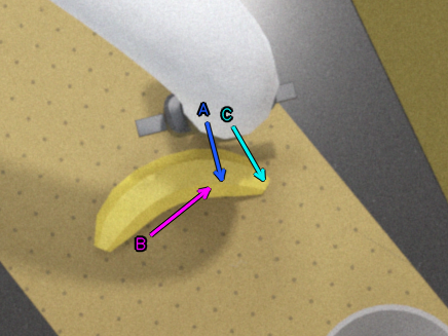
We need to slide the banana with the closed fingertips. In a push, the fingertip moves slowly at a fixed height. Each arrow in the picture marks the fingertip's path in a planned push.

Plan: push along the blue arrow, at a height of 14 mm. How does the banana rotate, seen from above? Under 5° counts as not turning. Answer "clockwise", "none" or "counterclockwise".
clockwise
